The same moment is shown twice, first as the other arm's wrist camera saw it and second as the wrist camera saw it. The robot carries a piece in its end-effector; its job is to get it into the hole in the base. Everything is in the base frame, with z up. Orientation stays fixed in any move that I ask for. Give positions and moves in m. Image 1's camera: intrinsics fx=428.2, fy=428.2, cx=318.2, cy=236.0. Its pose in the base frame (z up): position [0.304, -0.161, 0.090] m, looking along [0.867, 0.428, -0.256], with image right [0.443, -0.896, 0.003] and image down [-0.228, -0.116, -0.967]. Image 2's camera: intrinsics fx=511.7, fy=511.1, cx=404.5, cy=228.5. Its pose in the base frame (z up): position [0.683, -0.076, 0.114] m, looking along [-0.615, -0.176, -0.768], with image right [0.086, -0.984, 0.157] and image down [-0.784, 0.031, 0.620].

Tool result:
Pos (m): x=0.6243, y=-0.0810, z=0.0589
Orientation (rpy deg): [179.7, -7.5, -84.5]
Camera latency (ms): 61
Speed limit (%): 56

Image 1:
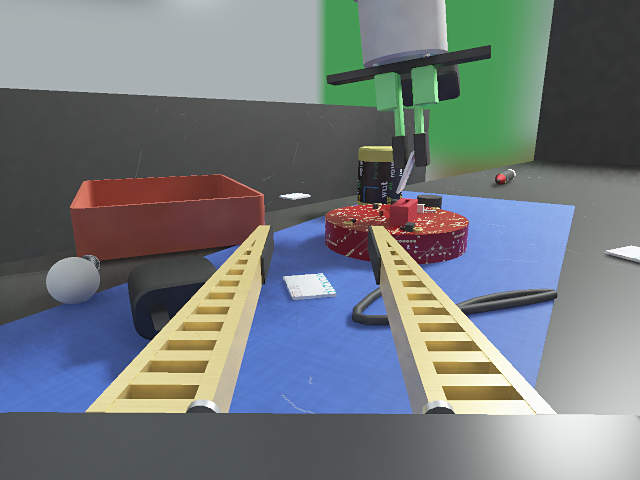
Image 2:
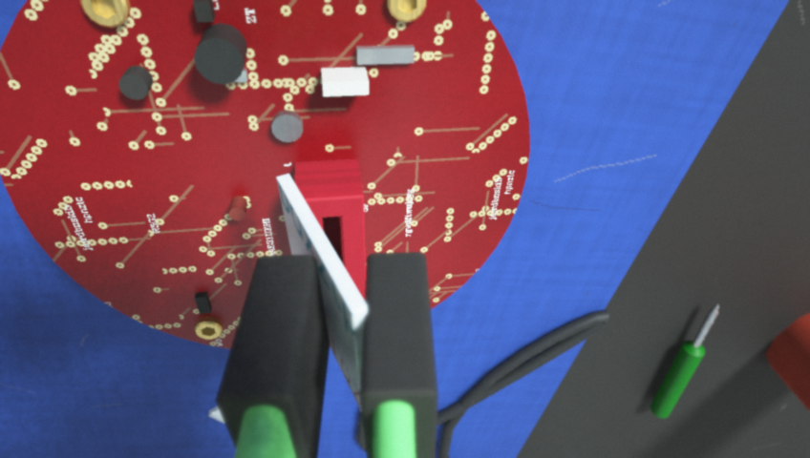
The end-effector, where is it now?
x=0.6243, y=-0.0810, z=0.0589
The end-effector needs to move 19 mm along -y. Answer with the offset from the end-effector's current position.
x=0.0000, y=-0.0190, z=0.0000
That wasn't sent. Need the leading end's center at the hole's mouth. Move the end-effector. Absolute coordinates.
x=0.6093, y=-0.0889, z=0.0529
